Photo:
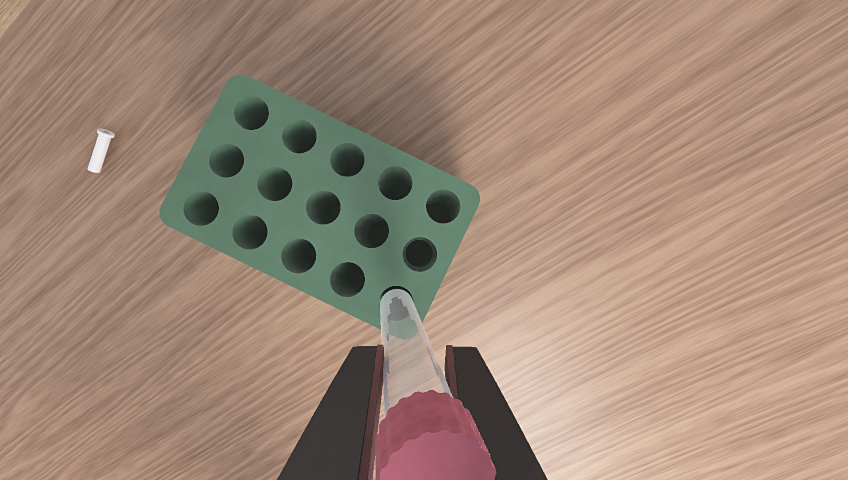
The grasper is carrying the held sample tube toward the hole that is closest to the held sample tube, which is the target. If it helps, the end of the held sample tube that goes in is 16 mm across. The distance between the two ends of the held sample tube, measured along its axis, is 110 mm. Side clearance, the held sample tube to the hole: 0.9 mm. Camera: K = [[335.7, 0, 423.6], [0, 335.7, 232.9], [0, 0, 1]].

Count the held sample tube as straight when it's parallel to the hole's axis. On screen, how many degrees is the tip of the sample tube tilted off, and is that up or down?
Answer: 6°, up
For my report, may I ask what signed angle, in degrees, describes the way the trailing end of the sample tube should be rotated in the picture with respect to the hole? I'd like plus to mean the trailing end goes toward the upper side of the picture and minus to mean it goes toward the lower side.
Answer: +6°
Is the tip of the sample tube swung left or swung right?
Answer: It's swung left.
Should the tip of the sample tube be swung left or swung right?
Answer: It should be swung right.
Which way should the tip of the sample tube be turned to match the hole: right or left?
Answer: Right
